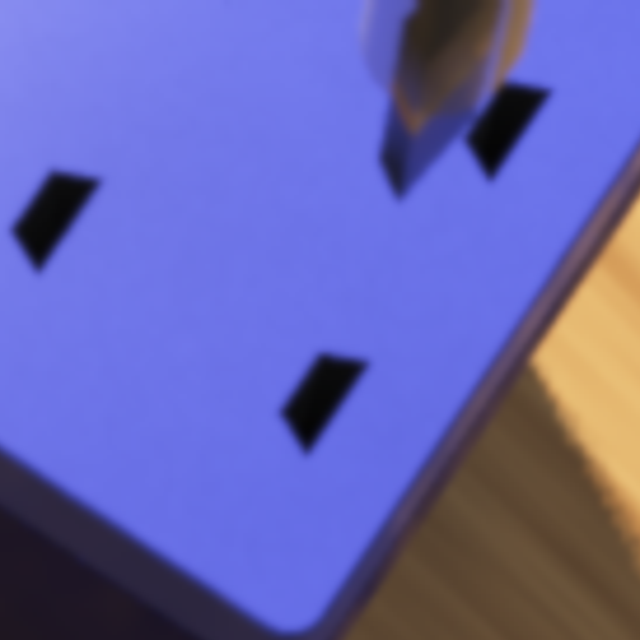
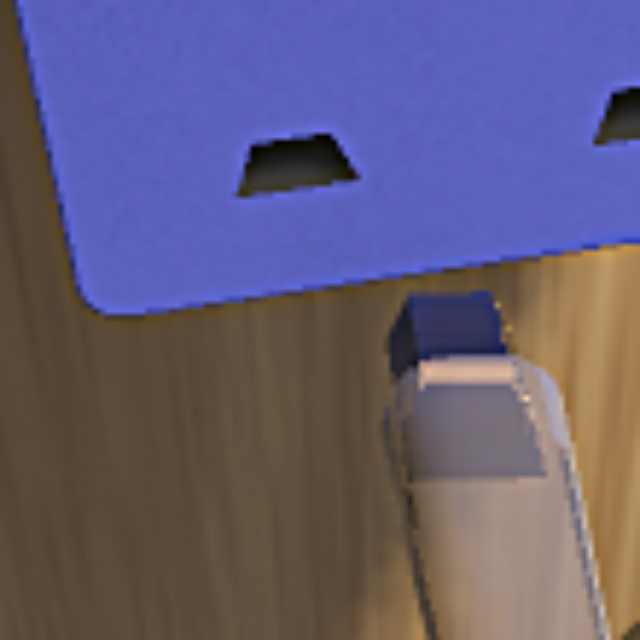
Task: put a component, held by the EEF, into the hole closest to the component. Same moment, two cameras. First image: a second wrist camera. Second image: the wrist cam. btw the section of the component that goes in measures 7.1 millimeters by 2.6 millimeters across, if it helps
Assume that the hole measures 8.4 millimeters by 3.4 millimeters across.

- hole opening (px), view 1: [319, 395]
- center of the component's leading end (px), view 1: [419, 148]
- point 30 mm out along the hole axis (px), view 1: [356, 223]
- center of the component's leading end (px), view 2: [448, 313]
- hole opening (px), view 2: [294, 164]
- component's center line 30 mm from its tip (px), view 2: [506, 582]
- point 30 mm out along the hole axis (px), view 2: [317, 370]
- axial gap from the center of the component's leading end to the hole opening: 2.55 cm
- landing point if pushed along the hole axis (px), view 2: [411, 145]
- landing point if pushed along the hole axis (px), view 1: [378, 305]
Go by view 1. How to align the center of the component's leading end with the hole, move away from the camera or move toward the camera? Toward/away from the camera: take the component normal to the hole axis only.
toward
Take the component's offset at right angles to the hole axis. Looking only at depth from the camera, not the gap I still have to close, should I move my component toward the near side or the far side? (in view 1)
Toward the near side.
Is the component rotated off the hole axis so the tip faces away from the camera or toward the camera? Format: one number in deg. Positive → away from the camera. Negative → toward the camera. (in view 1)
0
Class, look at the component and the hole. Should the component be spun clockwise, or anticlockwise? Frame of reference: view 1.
anticlockwise
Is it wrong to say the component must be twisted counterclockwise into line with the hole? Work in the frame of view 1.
No
